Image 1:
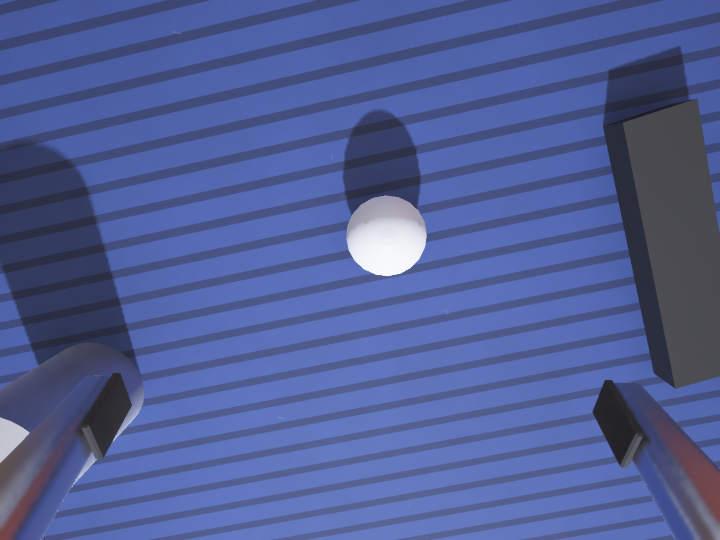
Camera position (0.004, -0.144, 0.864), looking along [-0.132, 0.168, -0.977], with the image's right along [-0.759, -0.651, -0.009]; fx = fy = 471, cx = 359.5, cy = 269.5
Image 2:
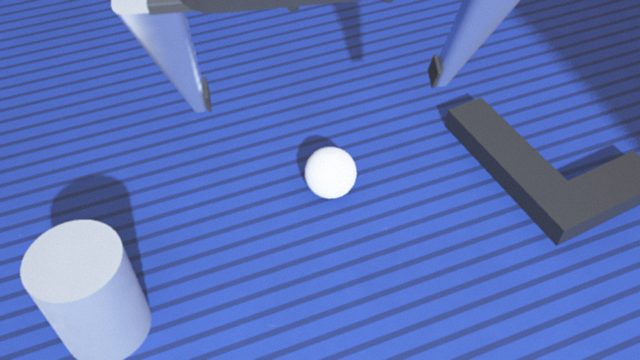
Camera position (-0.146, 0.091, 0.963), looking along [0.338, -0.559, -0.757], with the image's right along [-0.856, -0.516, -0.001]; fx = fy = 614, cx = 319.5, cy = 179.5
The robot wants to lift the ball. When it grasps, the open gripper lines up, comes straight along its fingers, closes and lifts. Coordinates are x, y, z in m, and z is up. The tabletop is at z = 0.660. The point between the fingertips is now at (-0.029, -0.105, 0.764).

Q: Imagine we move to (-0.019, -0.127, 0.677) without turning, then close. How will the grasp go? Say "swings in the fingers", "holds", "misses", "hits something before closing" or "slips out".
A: holds
